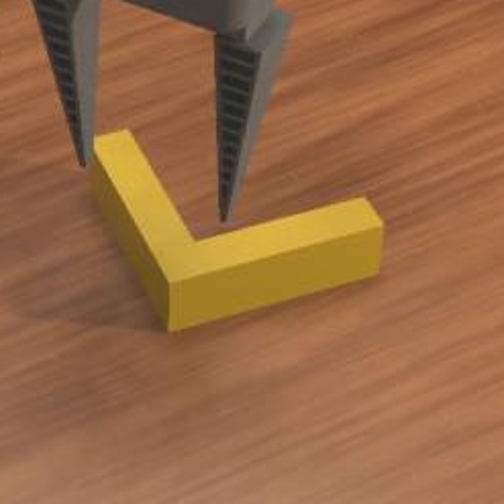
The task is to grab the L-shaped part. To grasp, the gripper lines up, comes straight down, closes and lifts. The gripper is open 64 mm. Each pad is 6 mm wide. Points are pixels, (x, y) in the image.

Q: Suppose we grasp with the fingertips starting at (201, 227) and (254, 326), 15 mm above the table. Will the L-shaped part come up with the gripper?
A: Yes.
